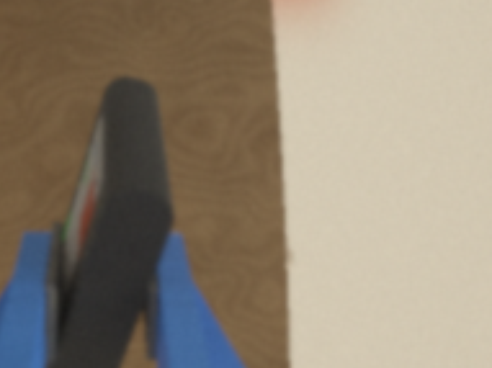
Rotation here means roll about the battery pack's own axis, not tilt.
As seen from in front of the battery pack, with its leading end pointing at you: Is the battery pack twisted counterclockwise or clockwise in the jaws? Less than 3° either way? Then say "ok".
counterclockwise
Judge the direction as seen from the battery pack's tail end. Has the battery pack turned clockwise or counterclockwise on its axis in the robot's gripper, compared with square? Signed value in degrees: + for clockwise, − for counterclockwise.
15
